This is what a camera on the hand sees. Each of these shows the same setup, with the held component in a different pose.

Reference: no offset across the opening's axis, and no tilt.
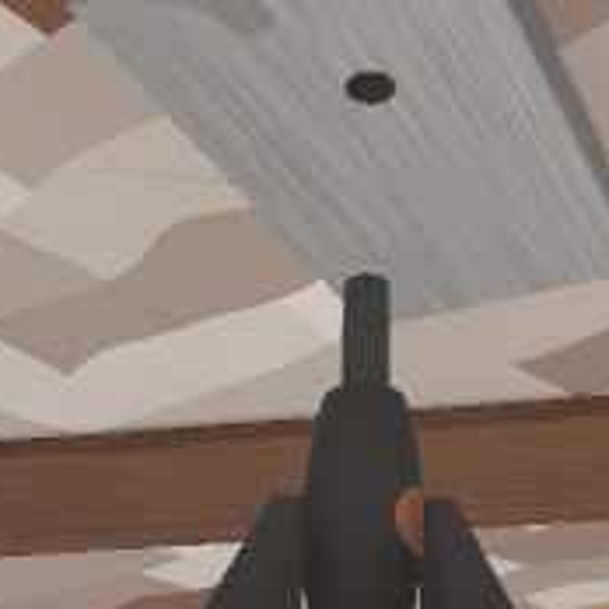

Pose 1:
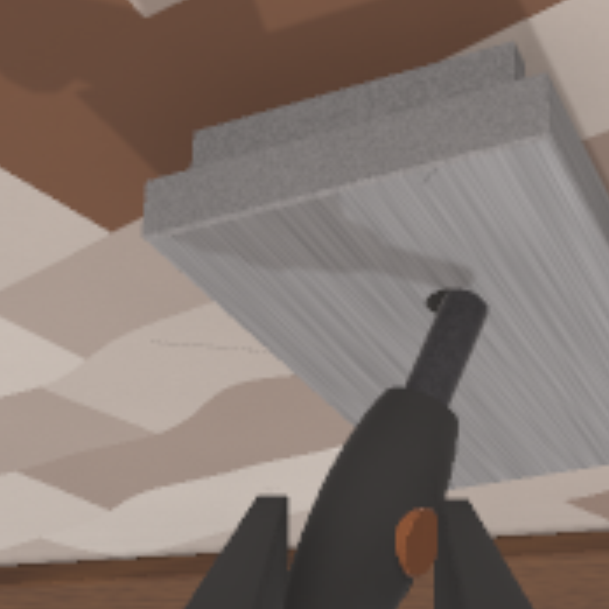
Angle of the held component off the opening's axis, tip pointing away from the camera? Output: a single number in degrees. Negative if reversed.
+1.0
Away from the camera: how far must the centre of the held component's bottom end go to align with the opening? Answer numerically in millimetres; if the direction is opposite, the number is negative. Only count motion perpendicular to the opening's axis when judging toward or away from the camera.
+3.6
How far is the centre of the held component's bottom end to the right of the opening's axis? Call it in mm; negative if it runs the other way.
+1.5
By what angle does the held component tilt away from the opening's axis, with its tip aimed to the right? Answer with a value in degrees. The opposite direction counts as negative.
+21.3

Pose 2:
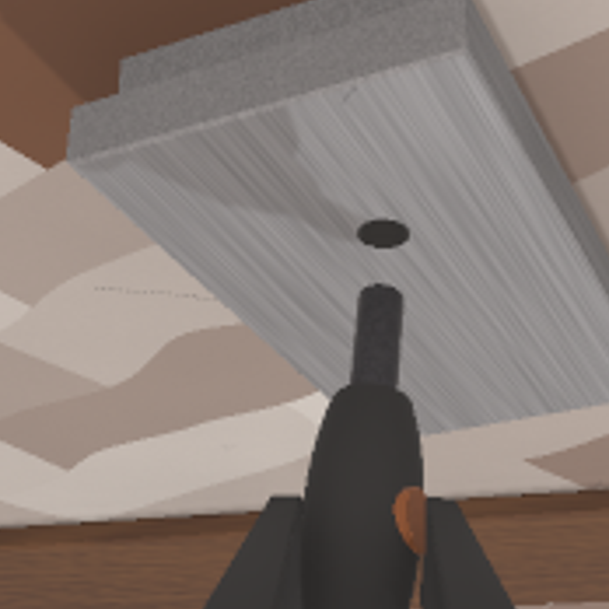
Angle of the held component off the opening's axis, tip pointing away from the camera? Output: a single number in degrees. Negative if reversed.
+5.3
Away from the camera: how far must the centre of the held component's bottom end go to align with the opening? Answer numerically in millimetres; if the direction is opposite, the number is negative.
-1.8
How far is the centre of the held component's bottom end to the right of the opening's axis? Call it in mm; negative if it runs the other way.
-0.1
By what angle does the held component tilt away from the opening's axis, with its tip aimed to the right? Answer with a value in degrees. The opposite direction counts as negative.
+3.4

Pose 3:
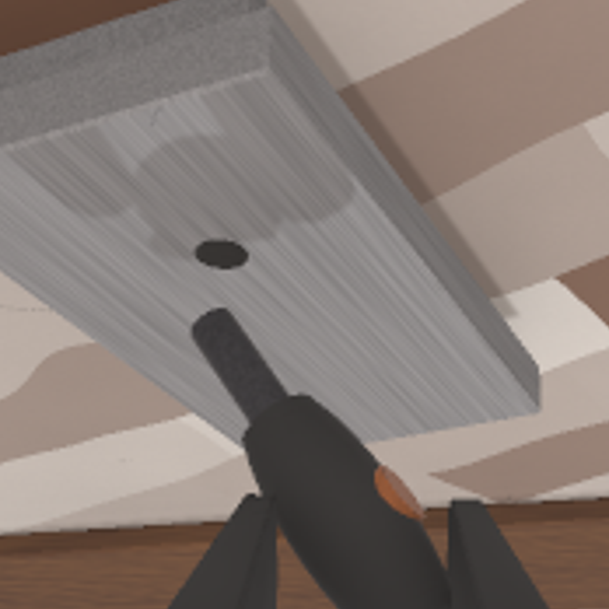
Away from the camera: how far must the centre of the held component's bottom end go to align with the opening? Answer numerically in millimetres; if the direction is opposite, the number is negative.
-1.6
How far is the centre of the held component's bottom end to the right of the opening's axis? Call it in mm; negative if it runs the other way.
-0.6
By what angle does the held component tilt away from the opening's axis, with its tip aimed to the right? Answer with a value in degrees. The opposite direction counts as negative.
-33.3
